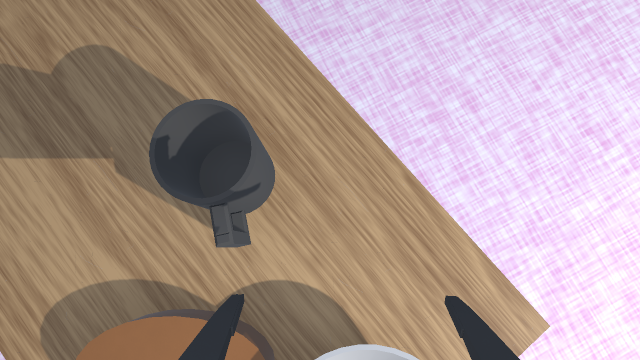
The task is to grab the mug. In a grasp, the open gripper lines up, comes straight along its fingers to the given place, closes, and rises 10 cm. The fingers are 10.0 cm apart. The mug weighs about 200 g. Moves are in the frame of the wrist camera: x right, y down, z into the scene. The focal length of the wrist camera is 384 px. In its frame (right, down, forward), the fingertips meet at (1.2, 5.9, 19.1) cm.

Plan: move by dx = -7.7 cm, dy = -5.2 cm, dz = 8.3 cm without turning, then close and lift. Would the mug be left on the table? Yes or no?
No

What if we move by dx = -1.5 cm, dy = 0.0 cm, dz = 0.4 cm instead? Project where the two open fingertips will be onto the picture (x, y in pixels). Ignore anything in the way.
(216, 295) and (413, 296)

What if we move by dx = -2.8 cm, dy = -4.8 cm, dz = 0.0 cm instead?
(188, 200) and (389, 201)

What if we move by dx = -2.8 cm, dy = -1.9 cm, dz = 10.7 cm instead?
(236, 231) and (364, 232)

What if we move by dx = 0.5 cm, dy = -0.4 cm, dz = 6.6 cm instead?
(271, 261) and (421, 262)
